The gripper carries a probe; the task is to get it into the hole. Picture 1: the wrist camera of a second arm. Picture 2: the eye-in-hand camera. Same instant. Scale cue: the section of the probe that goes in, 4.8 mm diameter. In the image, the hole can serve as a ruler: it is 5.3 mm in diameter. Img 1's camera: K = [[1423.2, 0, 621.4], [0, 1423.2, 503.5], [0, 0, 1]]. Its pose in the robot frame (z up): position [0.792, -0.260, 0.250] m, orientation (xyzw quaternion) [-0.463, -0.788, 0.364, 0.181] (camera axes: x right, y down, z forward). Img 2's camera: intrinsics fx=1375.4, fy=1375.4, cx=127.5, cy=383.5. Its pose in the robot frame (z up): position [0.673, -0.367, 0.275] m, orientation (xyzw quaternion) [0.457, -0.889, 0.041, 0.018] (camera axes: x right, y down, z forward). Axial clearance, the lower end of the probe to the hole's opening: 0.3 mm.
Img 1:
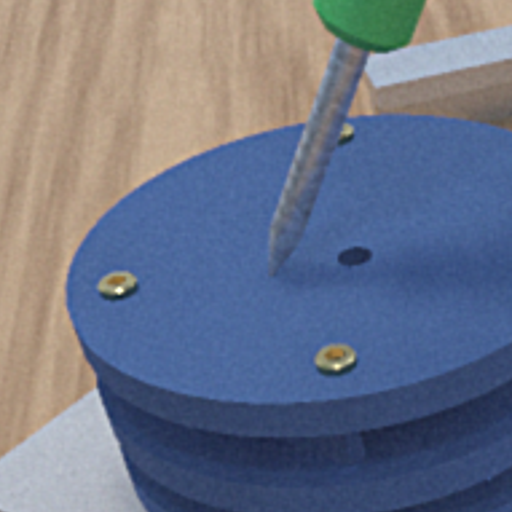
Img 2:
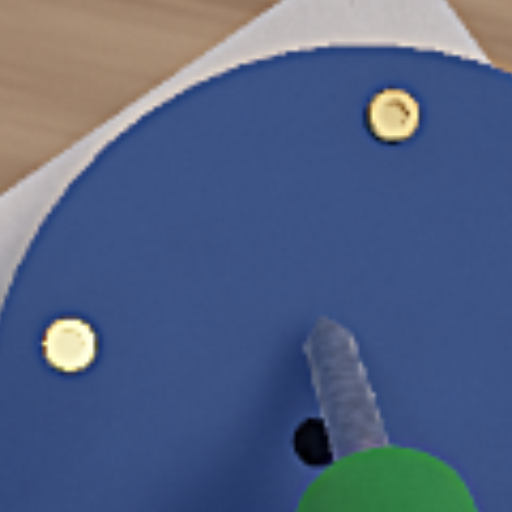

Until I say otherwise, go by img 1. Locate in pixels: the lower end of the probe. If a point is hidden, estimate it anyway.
(270, 275)
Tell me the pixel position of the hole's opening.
(354, 256)
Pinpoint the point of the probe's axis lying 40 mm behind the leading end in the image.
(360, 24)
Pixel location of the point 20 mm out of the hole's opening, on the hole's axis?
(329, 133)
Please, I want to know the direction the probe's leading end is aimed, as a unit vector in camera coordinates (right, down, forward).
[-0.42, 0.75, 0.50]
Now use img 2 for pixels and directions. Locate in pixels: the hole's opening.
(318, 441)
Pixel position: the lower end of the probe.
(321, 318)
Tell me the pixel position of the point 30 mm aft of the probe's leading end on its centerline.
(363, 459)
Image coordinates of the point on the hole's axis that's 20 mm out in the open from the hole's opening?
(365, 438)
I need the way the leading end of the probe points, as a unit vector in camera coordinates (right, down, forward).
[0.01, -0.43, 0.90]
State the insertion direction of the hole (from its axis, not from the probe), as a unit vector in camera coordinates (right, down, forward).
[-0.07, 0.06, 1.00]
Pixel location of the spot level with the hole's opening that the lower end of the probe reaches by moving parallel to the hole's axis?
(320, 318)
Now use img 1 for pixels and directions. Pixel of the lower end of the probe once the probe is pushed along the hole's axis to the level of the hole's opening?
(271, 277)
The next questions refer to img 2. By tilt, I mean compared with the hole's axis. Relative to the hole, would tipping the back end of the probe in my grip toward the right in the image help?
Yes
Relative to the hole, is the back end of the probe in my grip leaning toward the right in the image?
No
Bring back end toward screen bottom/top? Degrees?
Toward screen top, 29°
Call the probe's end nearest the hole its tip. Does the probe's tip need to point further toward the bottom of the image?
Yes
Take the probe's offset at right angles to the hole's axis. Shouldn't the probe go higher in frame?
No
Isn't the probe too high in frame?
Yes
